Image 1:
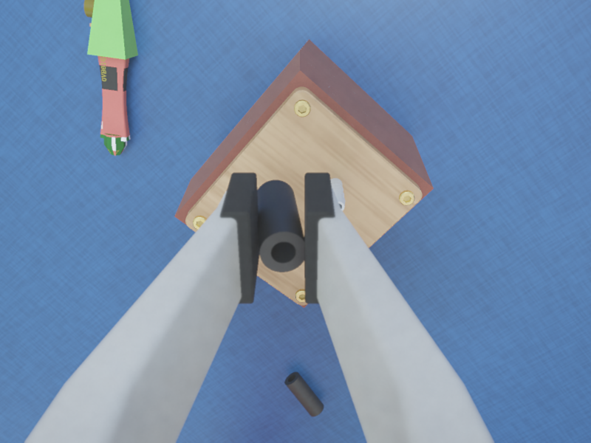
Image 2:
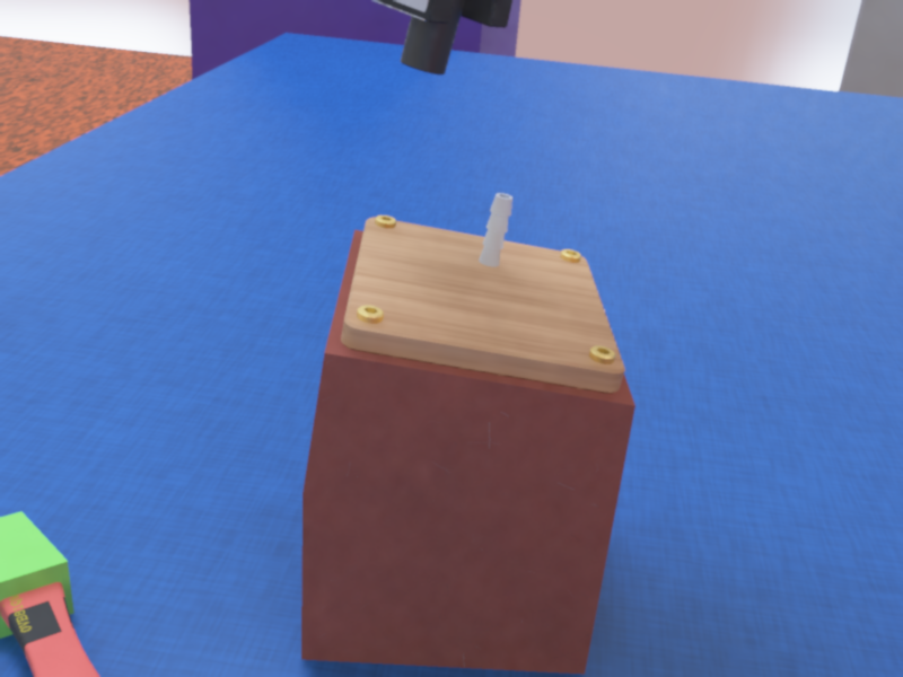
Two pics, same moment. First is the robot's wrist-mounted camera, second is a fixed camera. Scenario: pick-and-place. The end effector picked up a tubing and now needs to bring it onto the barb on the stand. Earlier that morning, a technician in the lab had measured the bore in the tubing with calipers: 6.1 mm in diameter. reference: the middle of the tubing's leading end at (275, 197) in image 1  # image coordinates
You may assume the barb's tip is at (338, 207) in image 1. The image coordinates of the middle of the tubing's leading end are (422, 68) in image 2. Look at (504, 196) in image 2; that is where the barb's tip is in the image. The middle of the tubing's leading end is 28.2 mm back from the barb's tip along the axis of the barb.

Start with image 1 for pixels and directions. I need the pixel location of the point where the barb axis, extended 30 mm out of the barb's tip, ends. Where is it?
(344, 251)

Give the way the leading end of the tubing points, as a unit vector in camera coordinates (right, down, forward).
[-0.11, -0.47, 0.88]

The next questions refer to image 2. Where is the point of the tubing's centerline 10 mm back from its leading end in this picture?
(433, 27)

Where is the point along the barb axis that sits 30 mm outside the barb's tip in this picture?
(530, 82)

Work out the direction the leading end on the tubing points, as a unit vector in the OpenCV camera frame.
[-0.27, 0.89, 0.37]

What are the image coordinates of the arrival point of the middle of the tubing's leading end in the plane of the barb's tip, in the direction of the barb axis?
(402, 177)

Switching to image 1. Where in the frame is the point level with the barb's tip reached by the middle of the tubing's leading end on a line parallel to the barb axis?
(278, 161)

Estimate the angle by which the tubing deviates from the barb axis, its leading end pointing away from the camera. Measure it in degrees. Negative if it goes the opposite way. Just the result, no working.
0

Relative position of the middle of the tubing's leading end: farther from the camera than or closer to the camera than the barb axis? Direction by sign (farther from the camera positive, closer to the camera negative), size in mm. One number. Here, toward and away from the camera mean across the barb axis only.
-18.1

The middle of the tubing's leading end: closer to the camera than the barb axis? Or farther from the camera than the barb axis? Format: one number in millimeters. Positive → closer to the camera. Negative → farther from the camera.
18.1

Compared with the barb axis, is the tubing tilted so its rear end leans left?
no

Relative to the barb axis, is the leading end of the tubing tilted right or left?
left

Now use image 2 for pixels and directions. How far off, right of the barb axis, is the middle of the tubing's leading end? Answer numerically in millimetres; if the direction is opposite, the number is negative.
-26.9

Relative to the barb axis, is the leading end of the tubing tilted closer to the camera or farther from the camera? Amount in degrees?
4 deg closer
